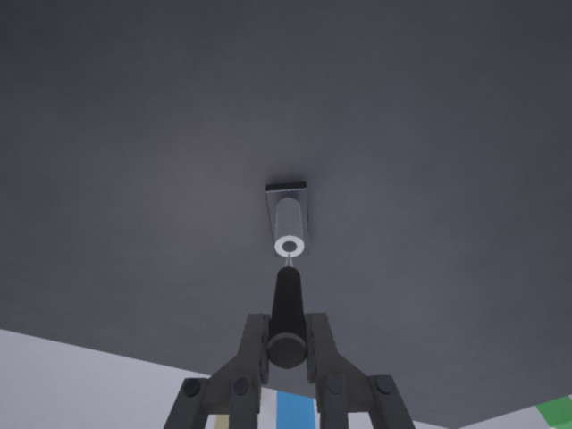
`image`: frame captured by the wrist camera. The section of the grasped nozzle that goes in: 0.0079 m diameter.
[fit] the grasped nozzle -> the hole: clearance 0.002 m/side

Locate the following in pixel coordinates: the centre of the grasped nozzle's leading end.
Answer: (289, 254)

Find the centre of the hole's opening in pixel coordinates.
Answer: (289, 246)

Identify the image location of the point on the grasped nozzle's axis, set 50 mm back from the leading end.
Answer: (288, 283)

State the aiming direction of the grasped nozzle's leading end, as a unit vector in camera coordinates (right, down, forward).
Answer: [0.02, -0.16, 0.99]

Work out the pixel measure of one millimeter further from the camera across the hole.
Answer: 1.0

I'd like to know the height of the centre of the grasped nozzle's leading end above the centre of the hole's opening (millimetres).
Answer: 3 mm

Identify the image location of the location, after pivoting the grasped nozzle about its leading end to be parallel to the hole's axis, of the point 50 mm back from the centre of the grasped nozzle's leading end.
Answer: (290, 314)

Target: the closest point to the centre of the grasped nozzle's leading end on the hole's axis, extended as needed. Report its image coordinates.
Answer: (289, 249)

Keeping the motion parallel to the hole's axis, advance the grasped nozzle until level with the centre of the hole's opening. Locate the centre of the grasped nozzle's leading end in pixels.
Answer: (289, 251)

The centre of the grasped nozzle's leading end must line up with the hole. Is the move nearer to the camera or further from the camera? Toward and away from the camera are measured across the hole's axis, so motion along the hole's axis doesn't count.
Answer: nearer

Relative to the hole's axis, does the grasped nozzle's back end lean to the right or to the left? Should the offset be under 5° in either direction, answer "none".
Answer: none

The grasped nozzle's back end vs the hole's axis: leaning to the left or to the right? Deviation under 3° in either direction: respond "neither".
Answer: neither

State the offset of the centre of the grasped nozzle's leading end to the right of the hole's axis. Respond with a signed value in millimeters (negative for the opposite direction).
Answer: 0

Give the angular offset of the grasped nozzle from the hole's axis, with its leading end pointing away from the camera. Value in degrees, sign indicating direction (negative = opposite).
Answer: 26.3

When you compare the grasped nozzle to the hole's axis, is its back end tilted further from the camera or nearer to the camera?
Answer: nearer
